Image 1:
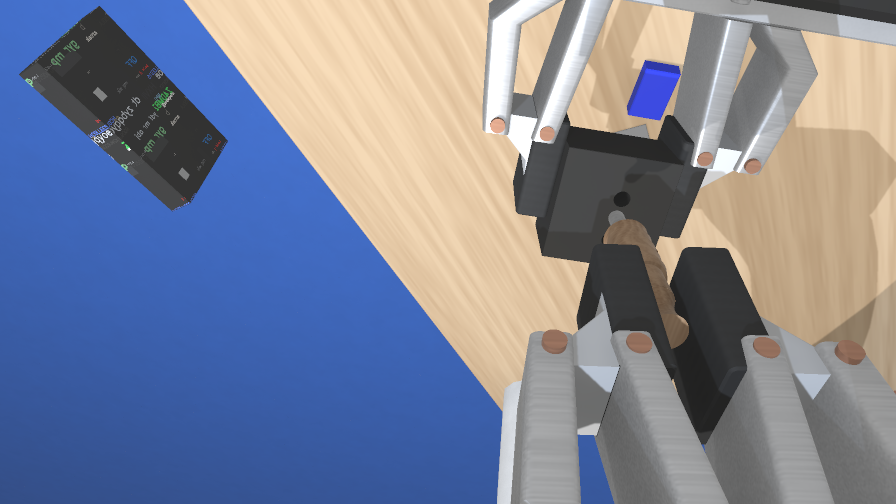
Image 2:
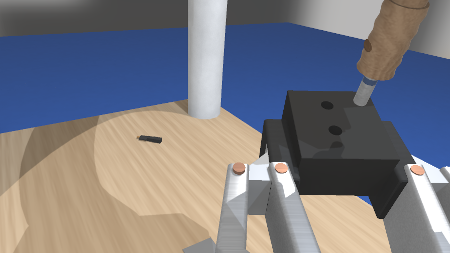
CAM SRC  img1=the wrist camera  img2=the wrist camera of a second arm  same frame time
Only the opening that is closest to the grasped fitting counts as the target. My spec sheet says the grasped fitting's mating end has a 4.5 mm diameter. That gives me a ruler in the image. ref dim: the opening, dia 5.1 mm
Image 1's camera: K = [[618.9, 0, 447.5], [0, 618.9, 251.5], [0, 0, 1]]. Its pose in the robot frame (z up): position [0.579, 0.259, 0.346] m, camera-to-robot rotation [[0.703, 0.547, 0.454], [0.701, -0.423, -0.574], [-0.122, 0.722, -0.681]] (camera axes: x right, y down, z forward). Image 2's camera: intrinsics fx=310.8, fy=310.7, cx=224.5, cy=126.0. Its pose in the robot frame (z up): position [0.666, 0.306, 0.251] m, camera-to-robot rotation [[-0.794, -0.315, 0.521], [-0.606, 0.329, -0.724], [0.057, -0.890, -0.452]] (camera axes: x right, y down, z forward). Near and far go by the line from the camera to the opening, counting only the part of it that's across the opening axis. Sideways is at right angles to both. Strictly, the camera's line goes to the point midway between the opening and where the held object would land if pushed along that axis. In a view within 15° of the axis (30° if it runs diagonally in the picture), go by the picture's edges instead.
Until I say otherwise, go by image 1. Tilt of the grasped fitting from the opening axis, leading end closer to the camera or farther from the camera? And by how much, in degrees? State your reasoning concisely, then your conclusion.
Leading end at [616, 217]
50 mm back along its center line: [658, 312]
If it were straight, that would be at [663, 313]
The difference has a component of 2.6 px closer to the camera
At about 3.83 px/mm, that's 2.6 / 3.83 = 0.7 mm
Its rear end leans asin(0.7 / 50) = 1° that way, so its leading end points farther from the camera
Answer: farther, 1°

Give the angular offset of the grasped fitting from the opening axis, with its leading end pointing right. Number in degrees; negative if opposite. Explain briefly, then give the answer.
Leading end at [616, 217]
50 mm back along its center line: [658, 312]
If it were straight, that would be at [663, 313]
The difference has a component of 4.7 px left
At about 4.8 px/mm, that's 4.7 / 4.8 = 1.0 mm
Its rear end leans asin(1.0 / 50) = 1° that way, so its leading end points right
Answer: +1

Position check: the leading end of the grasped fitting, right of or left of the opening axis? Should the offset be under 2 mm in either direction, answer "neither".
left

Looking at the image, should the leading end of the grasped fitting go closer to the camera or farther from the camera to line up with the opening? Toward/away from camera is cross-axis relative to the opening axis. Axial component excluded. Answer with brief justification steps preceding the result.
Image 1: leading end at [616, 217], opening at [622, 199]
Image 2: leading end at [359, 101], opening at [335, 130]
Let g be the gap along the axis, d the offset away from image 1's camera, and s the offset to the right in image 1
s ≈ -3.9 mm
In image 1 it looks 3.8 mm out along the axis: 0.44 g + 0.9 d + 0.02 s = 3.8
In image 2 it looks 12.2 mm out along the axis: 0.73 g + 0.26 d - 0.64 s = 12.2
Solving: g = 14.2 mm, d = -2.7 mm
Answer: farther
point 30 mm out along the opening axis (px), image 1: [646, 243]
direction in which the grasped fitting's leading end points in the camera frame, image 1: [0.06, -0.46, 0.89]
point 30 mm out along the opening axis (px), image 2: [361, 65]
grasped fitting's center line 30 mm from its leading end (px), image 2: [397, 22]
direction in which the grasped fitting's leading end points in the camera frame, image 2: [-0.04, 0.69, 0.72]
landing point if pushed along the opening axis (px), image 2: [347, 129]
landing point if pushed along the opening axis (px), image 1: [606, 198]

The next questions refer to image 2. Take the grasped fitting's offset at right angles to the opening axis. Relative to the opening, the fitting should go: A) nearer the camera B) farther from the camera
A

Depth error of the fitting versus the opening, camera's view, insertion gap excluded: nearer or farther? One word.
farther

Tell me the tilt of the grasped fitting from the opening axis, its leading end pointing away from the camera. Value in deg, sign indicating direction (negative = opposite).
-1

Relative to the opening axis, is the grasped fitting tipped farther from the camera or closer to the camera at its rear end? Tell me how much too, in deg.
farther, 1°
